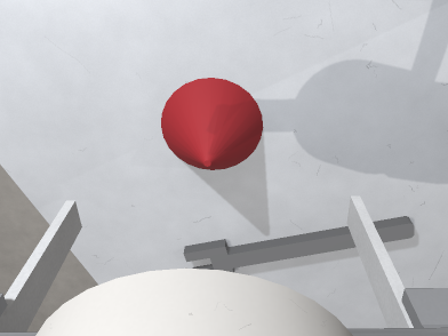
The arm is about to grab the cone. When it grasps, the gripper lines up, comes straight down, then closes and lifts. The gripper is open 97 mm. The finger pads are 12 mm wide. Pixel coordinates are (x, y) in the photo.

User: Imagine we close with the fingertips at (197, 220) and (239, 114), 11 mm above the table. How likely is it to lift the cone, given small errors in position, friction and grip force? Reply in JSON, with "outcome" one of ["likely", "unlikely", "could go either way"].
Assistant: {"outcome": "unlikely"}
